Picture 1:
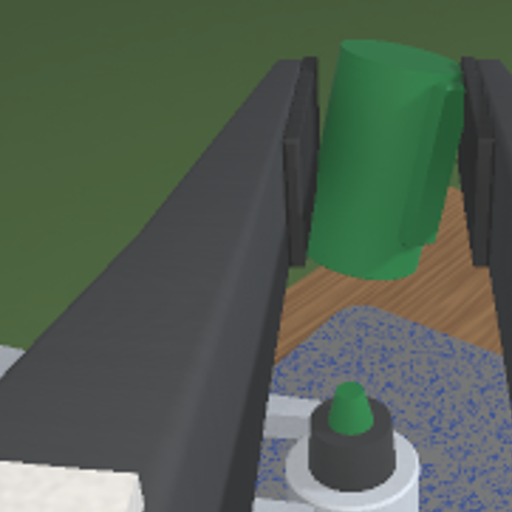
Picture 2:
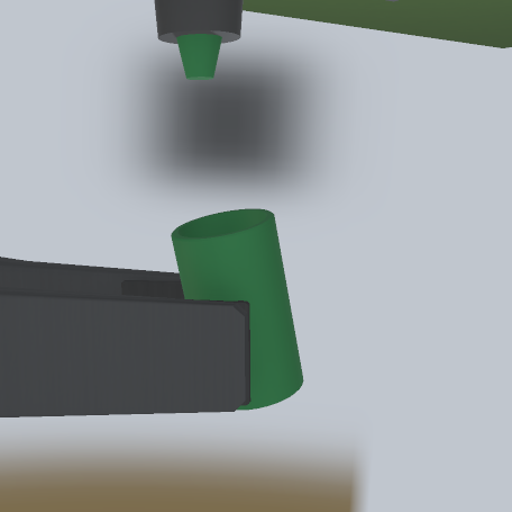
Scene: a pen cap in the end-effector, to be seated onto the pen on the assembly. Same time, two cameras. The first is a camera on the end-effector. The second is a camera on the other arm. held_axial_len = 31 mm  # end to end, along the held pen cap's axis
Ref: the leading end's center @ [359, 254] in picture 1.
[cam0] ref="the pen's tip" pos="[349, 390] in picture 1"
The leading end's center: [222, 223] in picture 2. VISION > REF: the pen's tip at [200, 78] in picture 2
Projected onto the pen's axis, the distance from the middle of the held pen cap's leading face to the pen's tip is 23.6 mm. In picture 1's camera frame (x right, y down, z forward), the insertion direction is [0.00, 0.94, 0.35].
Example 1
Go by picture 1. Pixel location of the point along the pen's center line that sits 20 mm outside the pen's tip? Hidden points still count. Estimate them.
[347, 285]
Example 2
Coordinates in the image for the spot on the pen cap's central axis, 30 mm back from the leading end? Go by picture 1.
[402, 59]
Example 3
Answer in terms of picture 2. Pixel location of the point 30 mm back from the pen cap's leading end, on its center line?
[254, 383]
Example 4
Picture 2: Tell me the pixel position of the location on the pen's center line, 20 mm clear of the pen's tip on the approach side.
[202, 202]
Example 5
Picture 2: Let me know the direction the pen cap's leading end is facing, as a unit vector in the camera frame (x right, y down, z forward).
[-0.19, -0.93, -0.30]
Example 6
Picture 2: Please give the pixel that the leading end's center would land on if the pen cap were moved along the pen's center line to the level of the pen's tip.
[220, 78]
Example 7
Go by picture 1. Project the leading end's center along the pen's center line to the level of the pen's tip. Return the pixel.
[361, 378]
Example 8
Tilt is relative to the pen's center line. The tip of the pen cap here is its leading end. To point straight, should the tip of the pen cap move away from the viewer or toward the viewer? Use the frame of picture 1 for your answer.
away
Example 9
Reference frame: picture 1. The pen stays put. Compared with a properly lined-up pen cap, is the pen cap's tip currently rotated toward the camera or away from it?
The tip is rotated 7° toward the camera.
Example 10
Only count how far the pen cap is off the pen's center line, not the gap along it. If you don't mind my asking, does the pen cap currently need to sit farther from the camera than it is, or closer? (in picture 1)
closer
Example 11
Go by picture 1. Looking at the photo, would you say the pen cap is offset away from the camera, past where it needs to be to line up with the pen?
Yes
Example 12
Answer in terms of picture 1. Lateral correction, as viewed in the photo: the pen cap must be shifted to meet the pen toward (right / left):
Left
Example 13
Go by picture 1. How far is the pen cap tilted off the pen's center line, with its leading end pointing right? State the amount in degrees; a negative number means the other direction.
-12
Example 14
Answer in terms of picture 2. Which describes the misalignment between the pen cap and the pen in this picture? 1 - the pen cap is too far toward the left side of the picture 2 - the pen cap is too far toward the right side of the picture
2
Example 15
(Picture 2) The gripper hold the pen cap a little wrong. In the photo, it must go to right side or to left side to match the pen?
Left side
